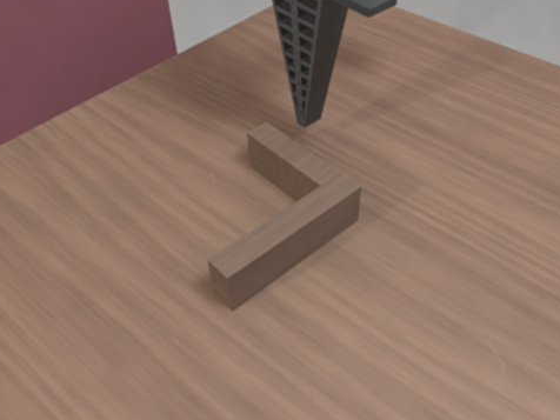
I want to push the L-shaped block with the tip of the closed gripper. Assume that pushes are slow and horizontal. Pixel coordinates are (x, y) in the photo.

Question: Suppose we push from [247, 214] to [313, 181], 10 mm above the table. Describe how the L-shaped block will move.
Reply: It slides, and turns clockwise by about 10° (seen from above).

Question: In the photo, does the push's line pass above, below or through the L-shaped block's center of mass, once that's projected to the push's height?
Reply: Above it

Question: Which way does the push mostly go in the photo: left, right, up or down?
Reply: right
